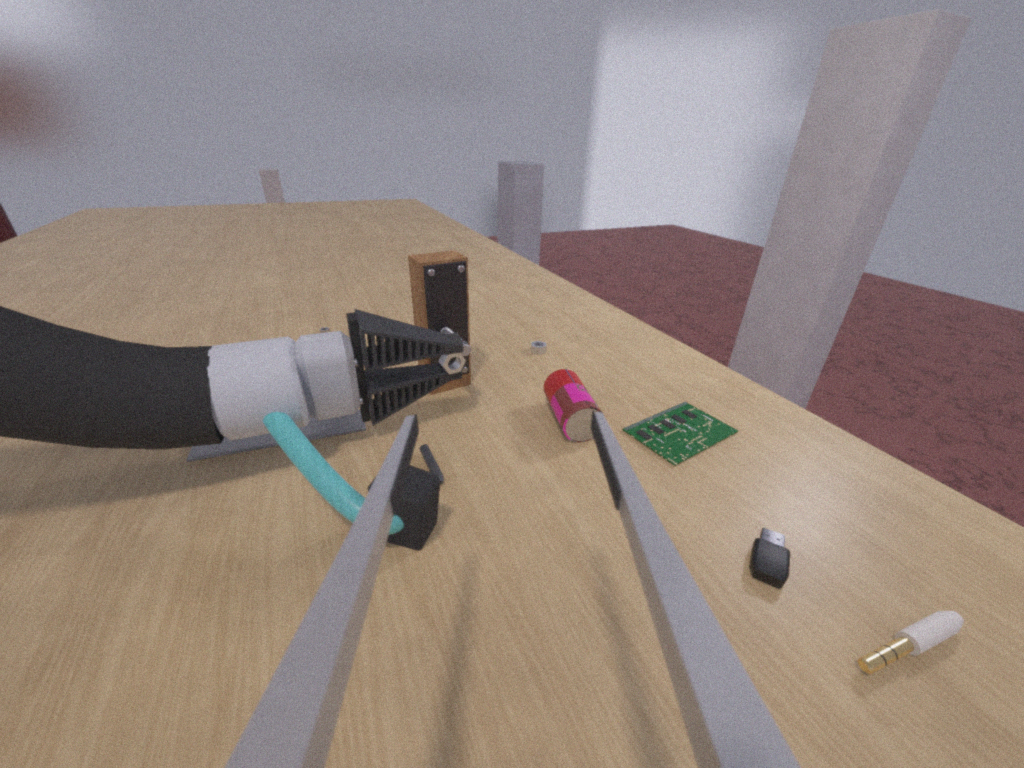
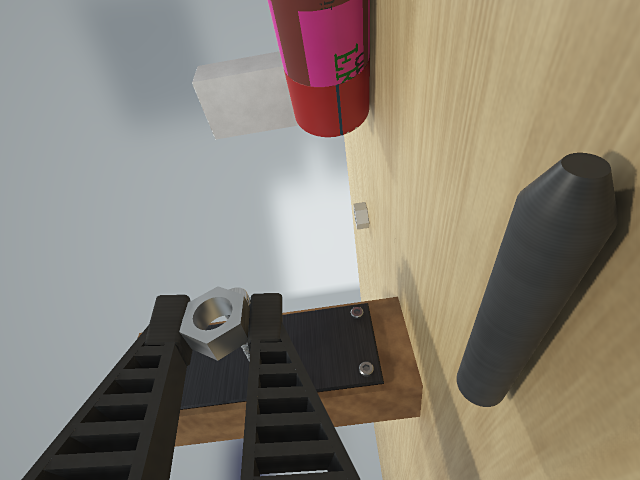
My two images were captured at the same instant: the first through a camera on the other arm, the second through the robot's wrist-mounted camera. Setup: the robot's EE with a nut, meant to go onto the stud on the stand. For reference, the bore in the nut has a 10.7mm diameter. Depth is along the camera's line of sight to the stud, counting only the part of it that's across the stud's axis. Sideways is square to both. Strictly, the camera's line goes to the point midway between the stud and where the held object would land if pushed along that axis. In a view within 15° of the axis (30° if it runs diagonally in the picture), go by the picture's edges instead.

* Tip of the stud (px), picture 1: (465, 350)
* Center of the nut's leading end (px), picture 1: (449, 358)
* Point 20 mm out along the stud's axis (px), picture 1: (477, 360)
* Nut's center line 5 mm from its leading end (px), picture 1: (452, 361)
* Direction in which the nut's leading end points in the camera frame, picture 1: [-0.51, -0.44, 0.74]
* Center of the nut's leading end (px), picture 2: (223, 331)
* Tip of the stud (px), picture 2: (233, 298)
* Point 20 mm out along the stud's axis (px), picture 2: (211, 254)
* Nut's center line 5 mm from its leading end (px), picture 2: (217, 320)
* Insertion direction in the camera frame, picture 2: [0.15, 0.73, 0.67]
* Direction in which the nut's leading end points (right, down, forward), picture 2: [0.15, 0.73, 0.67]
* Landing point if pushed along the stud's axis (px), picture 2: (229, 341)
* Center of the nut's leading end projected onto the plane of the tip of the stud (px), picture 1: (446, 355)

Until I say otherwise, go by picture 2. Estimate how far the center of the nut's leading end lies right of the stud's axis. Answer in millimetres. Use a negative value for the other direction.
-6.9

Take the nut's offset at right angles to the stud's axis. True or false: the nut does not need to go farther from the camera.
False
